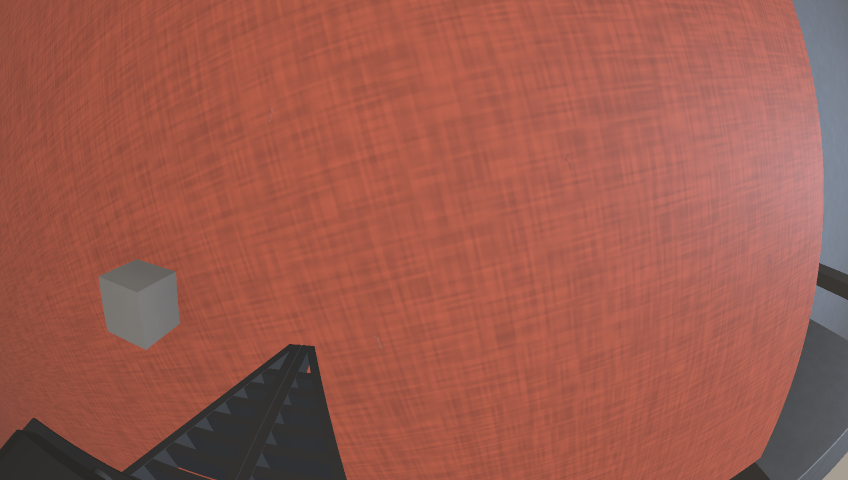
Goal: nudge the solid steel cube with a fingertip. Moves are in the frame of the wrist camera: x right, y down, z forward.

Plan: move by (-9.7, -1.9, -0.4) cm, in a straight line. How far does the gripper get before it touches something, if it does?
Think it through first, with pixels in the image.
Path of the gripper's tip: (303, 350) to (90, 276)
Height above the table: 0.8 cm to 0.8 cm
After 4.5 cm, a finger hits the solid steel cube at (141, 324).
Answer: About 4.5 cm

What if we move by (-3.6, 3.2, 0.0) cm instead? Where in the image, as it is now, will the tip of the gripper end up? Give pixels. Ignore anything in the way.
(218, 424)

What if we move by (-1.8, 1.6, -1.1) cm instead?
(240, 406)

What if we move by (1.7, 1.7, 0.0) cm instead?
(360, 405)
